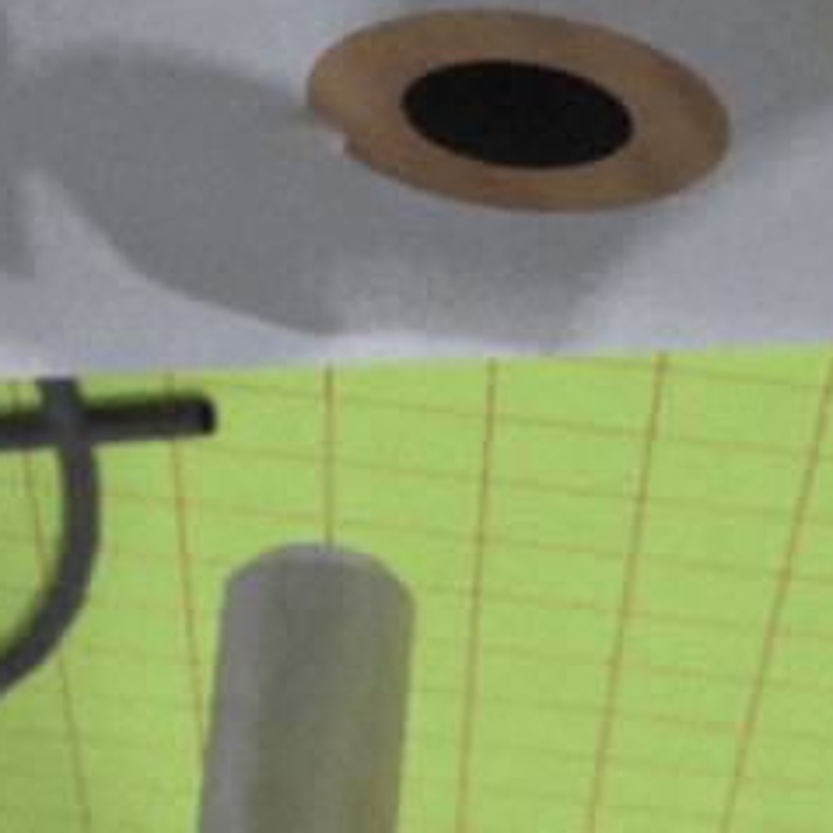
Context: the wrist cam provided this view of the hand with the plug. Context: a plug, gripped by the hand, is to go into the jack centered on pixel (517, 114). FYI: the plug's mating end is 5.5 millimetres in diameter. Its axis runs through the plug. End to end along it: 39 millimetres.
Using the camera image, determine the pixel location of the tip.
x=322, y=567
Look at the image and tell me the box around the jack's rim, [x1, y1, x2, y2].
[400, 57, 633, 169]
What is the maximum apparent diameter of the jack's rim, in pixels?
235 px
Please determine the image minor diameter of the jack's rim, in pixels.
108 px
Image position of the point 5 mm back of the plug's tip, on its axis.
x=305, y=741
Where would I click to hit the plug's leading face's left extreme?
x=255, y=560
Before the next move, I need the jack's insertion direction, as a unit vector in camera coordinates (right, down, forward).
[0.13, -0.82, 0.56]
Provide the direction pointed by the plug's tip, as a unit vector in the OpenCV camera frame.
[0.09, -0.83, 0.55]
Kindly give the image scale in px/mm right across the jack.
38.1
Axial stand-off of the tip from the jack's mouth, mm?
7.2 mm
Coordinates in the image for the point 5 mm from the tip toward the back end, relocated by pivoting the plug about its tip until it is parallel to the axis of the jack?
x=299, y=739
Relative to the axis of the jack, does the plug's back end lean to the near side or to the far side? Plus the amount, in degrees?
Far side, 0.7°
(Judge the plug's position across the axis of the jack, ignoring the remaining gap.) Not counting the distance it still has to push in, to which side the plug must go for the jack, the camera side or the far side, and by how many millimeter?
To the camera side, 15.1 mm.
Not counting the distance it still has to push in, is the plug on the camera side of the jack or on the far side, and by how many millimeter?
On the far side, 15.1 mm.
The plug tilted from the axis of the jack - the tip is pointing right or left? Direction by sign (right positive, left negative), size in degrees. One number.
-2.0
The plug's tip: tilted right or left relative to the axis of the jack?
Left
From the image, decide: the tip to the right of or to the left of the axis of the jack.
Left
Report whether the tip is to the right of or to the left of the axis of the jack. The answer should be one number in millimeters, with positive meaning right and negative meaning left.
-3.7
